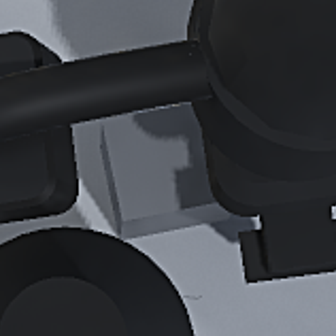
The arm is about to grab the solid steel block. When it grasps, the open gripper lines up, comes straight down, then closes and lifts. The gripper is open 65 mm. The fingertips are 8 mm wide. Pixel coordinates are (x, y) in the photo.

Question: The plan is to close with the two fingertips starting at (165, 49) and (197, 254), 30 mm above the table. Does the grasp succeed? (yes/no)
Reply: yes
